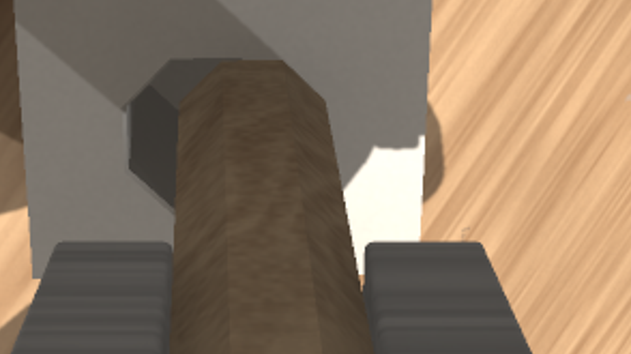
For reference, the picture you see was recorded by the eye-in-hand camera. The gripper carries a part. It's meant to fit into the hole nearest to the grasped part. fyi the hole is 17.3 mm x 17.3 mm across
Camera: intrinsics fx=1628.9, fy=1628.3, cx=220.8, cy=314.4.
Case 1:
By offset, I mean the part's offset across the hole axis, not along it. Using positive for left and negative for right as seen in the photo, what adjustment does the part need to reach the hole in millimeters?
+5.0 mm
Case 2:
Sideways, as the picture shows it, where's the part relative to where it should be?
Too far right
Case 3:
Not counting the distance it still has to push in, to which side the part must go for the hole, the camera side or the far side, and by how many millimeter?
To the far side, 0.8 mm.
